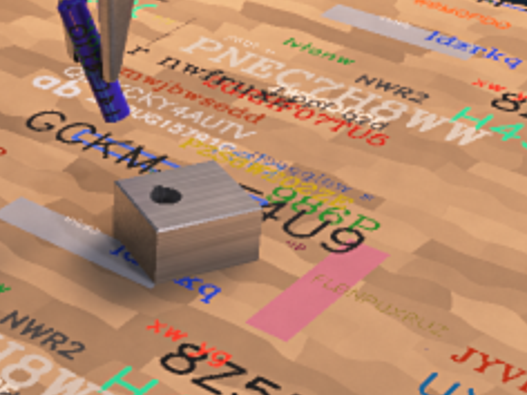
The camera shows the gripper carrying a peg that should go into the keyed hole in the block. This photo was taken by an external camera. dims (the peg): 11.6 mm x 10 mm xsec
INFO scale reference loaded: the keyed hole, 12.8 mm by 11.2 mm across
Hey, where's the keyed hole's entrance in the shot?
(165, 196)

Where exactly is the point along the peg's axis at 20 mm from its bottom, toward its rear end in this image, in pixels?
(97, 67)

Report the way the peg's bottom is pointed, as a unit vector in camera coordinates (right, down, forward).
[0.39, 0.79, 0.47]

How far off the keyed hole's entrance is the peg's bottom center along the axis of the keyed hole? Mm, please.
13.0 mm

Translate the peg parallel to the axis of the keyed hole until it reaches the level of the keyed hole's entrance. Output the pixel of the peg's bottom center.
(116, 147)

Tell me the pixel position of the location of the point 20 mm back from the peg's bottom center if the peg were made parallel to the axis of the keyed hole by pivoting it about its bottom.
(118, 64)

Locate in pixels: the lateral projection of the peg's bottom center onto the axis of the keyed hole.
(167, 163)

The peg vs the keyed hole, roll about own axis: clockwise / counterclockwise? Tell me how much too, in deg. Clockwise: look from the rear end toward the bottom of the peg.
Hard to tell from this view: somewhere between 1 deg clockwise and 29 deg counterclockwise. I'd look again from closer, or from another side.

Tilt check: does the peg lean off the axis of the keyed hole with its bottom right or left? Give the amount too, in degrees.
22 deg right

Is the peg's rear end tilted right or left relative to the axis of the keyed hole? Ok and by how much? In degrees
22 deg left

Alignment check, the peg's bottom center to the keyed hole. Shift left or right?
right

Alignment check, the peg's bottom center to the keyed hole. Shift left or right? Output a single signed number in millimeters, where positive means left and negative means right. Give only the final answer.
-17.8

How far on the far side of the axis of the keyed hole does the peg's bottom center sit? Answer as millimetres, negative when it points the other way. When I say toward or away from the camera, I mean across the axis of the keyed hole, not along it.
+32.9

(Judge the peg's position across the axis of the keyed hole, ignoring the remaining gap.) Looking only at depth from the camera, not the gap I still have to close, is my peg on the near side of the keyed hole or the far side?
It's on the far side.
